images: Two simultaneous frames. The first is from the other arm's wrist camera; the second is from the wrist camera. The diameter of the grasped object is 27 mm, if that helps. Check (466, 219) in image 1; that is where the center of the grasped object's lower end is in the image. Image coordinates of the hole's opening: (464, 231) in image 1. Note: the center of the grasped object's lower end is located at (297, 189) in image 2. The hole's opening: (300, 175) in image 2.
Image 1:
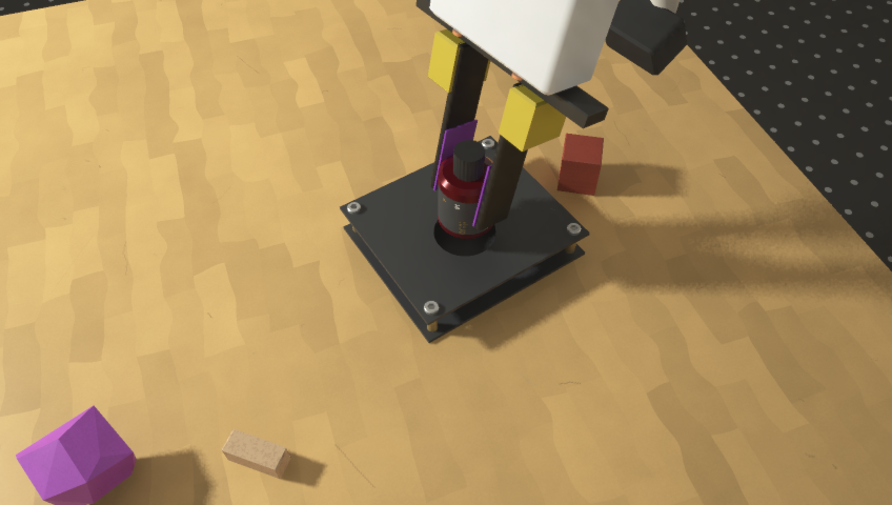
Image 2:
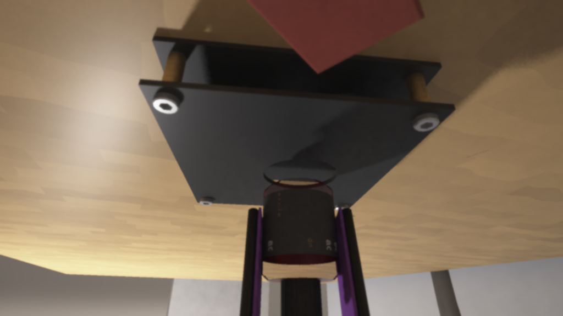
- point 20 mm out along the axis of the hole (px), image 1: (465, 203)
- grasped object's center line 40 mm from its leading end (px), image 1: (469, 159)
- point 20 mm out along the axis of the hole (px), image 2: (300, 223)
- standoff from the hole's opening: 6.7 mm
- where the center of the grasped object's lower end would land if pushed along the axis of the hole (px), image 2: (297, 173)
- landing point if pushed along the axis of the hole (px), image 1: (466, 228)

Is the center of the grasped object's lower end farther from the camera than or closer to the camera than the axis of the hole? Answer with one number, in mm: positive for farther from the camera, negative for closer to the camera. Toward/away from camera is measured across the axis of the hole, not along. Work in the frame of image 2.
-1.7

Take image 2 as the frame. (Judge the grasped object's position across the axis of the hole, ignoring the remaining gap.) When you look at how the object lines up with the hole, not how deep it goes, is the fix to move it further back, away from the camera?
Yes
